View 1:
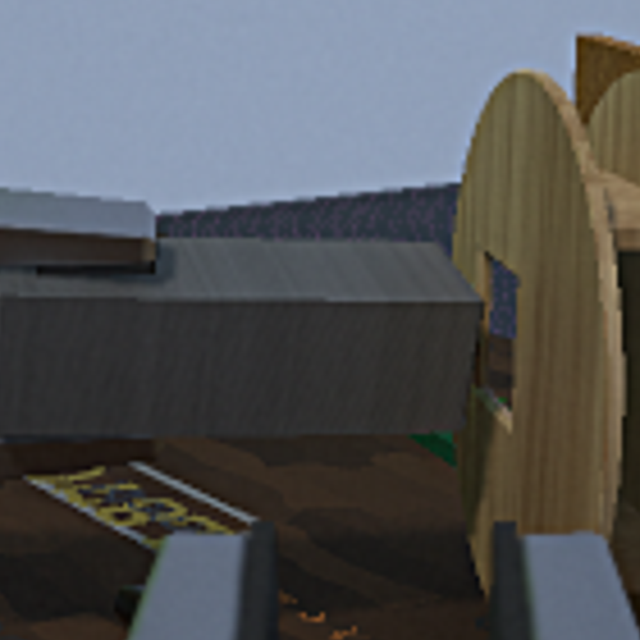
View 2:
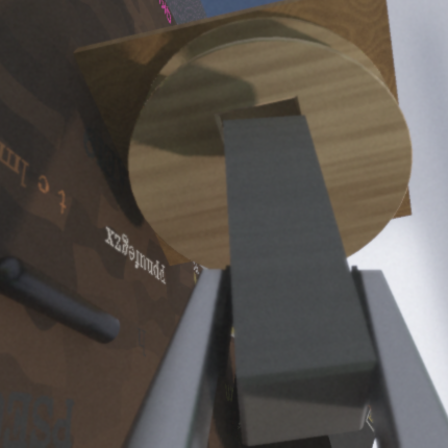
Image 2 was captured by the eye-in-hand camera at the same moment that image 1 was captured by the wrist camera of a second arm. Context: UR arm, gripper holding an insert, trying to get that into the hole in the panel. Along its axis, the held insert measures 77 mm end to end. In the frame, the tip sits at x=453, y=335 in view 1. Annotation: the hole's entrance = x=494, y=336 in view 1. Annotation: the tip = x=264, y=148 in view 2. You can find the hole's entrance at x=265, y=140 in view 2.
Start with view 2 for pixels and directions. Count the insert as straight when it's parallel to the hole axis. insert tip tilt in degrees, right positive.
-4
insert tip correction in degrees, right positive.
4
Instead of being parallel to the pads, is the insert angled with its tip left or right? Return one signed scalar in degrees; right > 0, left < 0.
-8
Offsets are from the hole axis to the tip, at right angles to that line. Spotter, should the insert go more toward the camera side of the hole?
No
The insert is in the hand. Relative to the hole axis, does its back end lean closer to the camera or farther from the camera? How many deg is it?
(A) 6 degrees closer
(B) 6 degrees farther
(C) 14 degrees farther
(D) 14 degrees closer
B
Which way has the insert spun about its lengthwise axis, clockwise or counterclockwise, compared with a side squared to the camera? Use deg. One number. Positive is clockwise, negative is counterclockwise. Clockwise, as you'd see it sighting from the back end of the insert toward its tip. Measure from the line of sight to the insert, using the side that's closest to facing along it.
6
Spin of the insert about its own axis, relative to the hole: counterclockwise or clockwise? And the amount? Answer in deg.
12 degrees clockwise
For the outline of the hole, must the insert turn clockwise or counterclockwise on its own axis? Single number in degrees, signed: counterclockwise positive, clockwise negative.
12
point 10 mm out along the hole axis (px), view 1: x=434, y=337
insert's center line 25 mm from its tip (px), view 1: x=306, y=335
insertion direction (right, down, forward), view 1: [0.98, 0.01, 0.20]
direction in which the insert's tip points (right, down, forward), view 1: [0.95, 0.05, 0.32]
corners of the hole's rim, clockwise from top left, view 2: x=217, y=116, x=294, y=99, x=309, y=163, x=238, y=179
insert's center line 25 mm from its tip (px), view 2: x=274, y=206
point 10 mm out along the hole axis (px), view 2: x=266, y=157
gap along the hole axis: 6.6 mm
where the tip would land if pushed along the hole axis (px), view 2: x=264, y=137
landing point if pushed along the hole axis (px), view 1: x=492, y=334
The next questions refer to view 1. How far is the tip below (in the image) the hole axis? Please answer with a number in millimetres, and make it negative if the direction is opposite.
-0.3
